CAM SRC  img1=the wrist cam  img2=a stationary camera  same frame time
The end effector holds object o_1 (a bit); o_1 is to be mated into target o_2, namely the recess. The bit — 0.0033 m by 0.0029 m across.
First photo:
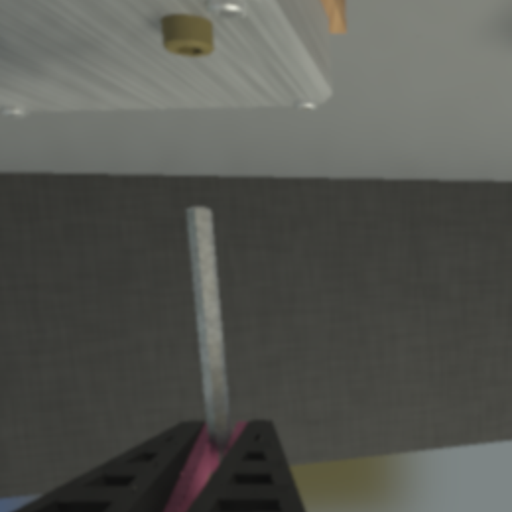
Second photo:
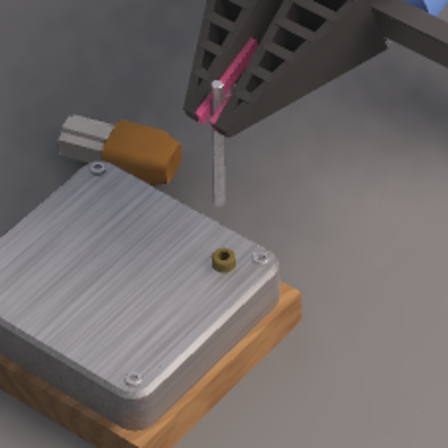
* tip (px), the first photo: (198, 208)
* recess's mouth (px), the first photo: (189, 50)
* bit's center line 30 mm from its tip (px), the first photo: (218, 416)
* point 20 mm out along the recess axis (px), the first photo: (201, 204)
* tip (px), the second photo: (218, 203)
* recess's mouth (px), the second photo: (223, 255)
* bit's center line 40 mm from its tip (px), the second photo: (217, 95)
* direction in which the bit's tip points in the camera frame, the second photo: [-0.04, 0.68, 0.73]
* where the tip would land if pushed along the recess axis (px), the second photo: (221, 255)
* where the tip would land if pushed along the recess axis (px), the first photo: (185, 51)

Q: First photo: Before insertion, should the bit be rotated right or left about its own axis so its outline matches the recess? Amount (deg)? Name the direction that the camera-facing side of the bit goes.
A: Hard to tell from this view: probably between 26° left and 12° right. A closer look or another angle would help.

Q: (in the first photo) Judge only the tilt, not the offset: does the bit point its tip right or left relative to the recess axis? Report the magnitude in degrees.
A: left, 1°
